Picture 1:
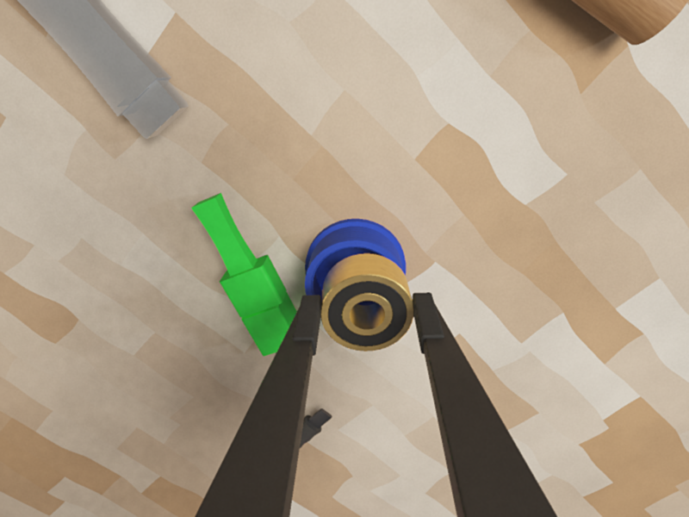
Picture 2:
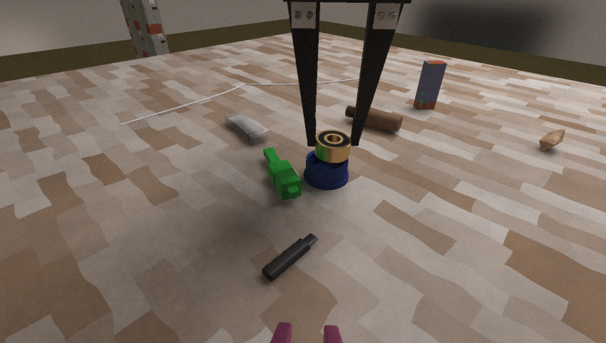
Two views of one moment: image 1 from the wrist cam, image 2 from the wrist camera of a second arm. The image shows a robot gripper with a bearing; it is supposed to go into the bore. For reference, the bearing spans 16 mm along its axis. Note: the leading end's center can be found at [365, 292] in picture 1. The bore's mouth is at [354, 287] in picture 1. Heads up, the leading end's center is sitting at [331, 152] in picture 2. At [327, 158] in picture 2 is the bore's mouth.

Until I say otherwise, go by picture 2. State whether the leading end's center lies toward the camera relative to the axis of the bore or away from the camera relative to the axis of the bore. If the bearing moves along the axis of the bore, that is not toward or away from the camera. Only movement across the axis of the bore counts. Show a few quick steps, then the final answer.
Picture 2: leading end at [331, 152], bore at [327, 158]
Picture 1: leading end at [365, 292], bore at [354, 287]
Let g be the gap along the axis, d the offset away from picture 2's camera, and s the offset to the right in picture 2
s ≈ 4.1 mm
In picture 2 it looks 6.4 mm out along the axis: 0.84 g + 0.54 d = 6.4
In picture 1 it looks 1.7 mm out along the axis: 0.47 g - 0.88 d + 0.08 s = 1.7
Solving: g = 6.4 mm, d = 1.9 mm
Answer: away

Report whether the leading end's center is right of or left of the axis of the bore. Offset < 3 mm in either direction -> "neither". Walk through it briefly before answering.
Leading end at [331, 152], bore at [327, 158]
Gap along the axis ≈ 6.5 mm
Pushed straight in, it lands at [331, 158]
Its miss has a component of 4.2 px right
Scale that way ≈ 1.02 px/mm
Offset = 4.2 / 1.02 = 4.1 mm
Answer: right
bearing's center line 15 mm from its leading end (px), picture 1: [367, 313]
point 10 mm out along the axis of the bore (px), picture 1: [354, 299]
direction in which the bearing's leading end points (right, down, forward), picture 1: [0.00, -0.46, 0.89]
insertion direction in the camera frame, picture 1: [0.03, -0.41, 0.91]
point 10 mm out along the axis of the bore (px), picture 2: [327, 150]
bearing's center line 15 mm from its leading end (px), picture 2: [333, 139]
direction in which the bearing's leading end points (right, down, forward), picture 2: [-0.05, 0.77, 0.63]
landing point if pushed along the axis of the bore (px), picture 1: [365, 284]

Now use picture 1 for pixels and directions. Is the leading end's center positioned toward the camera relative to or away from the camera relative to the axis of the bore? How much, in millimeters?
toward, 1.3 mm

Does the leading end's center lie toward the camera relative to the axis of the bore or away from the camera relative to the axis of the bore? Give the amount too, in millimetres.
toward, 1.3 mm
